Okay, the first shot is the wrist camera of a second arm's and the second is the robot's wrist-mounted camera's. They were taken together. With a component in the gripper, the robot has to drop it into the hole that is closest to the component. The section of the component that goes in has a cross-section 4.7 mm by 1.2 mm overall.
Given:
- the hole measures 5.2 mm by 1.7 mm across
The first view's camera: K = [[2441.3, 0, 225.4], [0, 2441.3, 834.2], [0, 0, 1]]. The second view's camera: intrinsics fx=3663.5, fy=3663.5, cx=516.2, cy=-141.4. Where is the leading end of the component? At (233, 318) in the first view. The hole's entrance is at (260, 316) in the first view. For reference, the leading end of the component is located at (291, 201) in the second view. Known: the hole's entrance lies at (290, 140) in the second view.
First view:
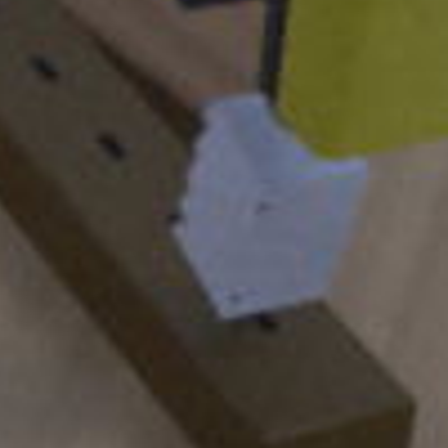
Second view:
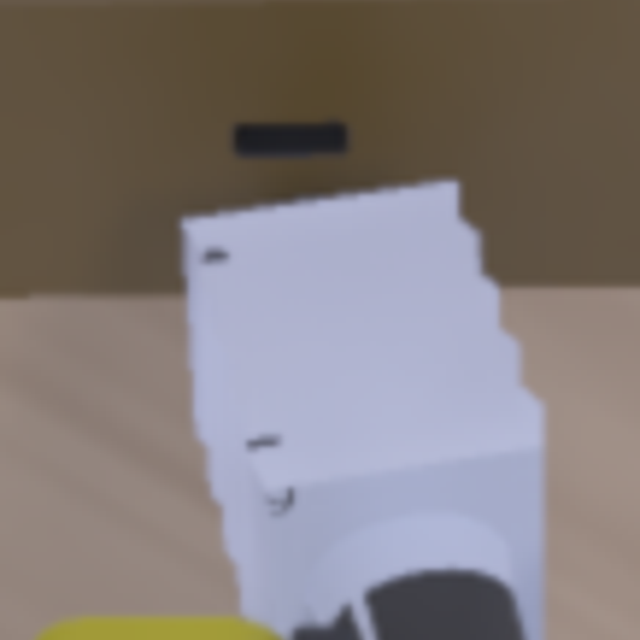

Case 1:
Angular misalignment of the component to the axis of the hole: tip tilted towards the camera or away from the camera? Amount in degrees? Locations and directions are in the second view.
2° away
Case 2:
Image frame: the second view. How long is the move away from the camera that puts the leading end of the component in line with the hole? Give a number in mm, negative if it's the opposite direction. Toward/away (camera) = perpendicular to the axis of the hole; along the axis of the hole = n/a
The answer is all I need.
-3
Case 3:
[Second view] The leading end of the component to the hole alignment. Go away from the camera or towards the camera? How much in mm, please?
3 mm towards
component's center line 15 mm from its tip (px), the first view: (265, 215)
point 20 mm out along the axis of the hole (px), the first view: (281, 148)
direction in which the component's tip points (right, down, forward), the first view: [-0.21, 0.50, 0.84]
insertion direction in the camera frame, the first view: [-0.09, 0.68, 0.73]
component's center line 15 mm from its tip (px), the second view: (354, 403)
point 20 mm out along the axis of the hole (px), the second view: (266, 425)
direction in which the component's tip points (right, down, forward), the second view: [-0.23, -0.51, 0.83]
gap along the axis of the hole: 0 mm
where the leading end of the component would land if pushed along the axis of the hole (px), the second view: (291, 195)
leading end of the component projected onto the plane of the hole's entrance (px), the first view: (232, 322)
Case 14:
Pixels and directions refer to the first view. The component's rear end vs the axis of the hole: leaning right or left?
right
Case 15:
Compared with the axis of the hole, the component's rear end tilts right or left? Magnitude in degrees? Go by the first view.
8° right
